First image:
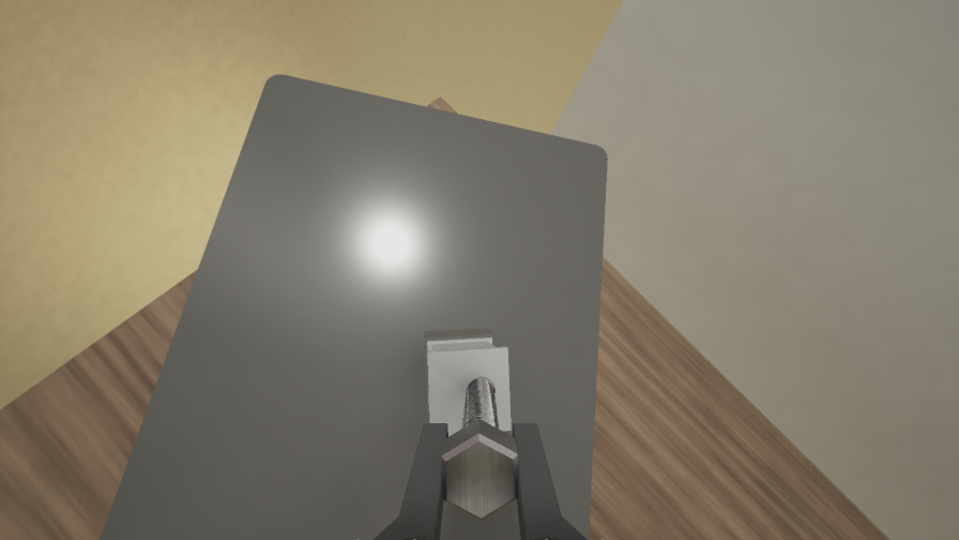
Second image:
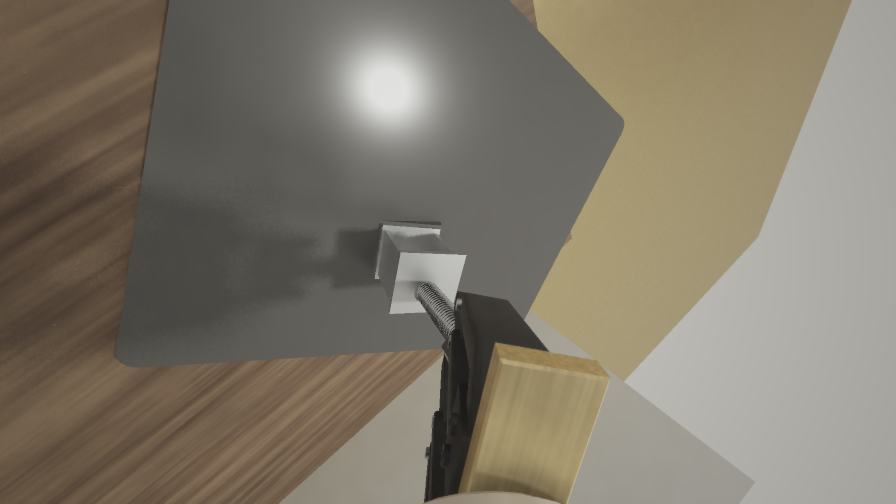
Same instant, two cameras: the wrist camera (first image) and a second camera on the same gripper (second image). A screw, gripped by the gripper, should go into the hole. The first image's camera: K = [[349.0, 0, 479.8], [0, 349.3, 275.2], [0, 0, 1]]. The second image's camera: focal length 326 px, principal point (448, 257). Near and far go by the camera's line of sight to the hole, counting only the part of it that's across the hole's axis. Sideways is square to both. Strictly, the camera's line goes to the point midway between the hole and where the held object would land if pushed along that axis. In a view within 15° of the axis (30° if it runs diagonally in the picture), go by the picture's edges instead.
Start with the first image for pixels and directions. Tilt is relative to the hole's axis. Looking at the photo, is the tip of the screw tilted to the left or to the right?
To the right.
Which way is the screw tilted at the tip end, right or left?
Right
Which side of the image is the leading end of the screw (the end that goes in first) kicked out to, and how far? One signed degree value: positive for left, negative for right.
-10.3°
